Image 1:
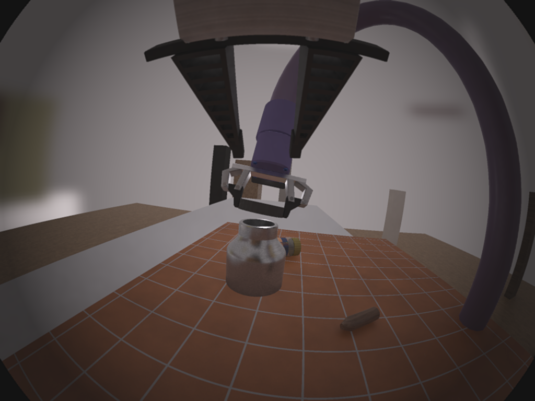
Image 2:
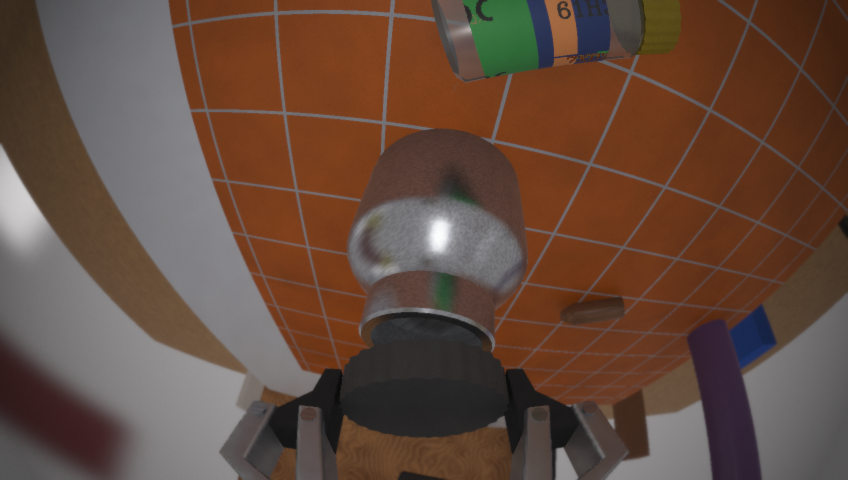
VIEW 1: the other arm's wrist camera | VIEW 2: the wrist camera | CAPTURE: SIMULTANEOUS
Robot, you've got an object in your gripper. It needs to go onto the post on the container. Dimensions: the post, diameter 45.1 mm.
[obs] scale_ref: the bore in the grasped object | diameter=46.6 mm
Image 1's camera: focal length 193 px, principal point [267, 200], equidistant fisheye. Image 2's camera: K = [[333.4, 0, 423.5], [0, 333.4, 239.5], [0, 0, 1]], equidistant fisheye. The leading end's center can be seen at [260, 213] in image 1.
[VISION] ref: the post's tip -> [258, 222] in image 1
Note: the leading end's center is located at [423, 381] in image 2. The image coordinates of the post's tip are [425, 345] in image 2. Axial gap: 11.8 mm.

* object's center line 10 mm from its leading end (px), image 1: [262, 204]
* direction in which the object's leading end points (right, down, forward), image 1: [-0.21, 0.98, -0.02]
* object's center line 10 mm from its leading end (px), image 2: [423, 410]
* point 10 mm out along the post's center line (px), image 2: [422, 373]
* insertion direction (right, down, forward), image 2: [0.12, -0.73, 0.67]
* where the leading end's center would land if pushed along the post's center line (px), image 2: [428, 348]
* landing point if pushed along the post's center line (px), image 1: [259, 223]
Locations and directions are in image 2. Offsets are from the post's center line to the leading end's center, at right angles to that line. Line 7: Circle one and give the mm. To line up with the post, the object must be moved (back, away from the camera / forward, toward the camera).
Forward, toward the camera, 2.3 mm
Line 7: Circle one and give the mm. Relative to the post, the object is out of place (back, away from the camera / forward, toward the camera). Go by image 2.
Back, away from the camera, 2.3 mm
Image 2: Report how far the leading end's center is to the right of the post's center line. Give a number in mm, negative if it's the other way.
0.9
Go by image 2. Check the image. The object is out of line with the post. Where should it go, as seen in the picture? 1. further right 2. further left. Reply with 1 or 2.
2
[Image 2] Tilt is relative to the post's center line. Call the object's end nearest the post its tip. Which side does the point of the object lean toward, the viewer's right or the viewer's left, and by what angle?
The viewer's left, 6°
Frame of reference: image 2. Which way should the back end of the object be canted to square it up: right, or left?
It should be canted left.
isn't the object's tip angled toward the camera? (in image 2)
no
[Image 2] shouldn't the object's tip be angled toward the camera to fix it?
yes
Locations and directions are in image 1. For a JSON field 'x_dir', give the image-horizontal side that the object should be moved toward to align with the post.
left
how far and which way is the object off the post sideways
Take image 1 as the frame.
0.7 mm right
